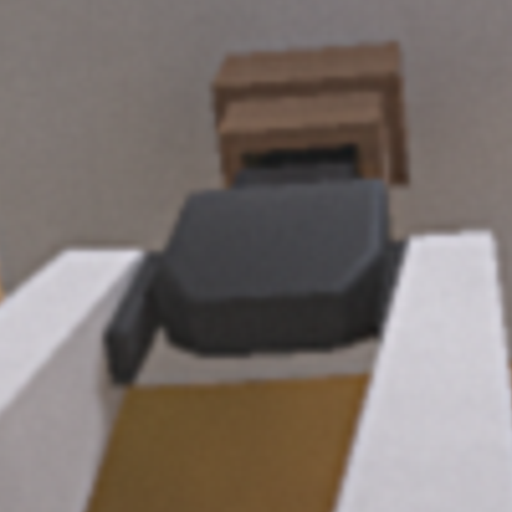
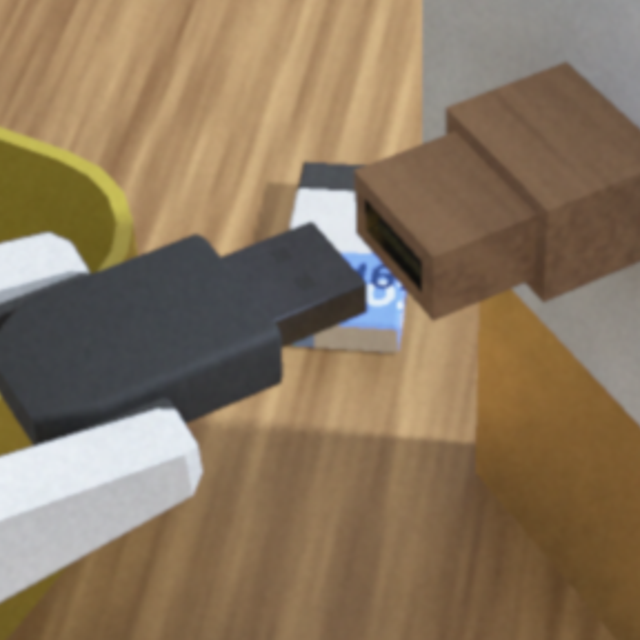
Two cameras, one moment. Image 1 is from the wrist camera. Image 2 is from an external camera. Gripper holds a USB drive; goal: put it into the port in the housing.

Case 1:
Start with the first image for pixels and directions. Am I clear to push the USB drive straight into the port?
Yes. It's lined up and straight, so push it straight in.
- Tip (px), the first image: (297, 187)
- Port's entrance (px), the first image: (302, 169)
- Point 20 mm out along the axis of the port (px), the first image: (287, 229)
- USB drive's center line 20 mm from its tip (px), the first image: (283, 251)
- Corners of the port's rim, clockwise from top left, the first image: (240, 151), (358, 143), (363, 187), (246, 195)
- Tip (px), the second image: (340, 265)
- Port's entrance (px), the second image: (393, 245)
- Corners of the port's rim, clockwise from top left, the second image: (364, 197), (422, 260), (422, 294), (365, 230)
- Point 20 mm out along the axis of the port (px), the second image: (230, 310)
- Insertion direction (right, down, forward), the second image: [0.86, -0.38, 0.33]
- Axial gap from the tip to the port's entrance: 6.6 mm
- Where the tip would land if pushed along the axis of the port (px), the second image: (393, 244)
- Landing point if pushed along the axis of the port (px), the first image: (302, 168)

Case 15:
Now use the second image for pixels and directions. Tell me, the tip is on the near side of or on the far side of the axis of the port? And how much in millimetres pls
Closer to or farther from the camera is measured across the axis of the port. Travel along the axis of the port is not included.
0.1 mm to the near side

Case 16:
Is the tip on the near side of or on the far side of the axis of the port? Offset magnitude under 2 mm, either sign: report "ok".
ok
